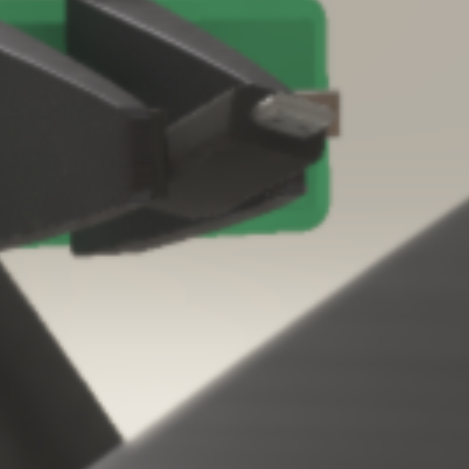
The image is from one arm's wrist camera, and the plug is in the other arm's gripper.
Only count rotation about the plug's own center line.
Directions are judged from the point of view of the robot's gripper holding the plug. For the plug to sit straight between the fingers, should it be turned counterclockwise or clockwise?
clockwise
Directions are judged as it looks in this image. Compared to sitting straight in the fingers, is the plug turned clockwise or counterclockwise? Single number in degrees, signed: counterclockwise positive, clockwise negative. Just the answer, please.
-17
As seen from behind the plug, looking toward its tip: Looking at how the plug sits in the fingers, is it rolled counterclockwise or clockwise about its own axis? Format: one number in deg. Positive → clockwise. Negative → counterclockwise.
-17
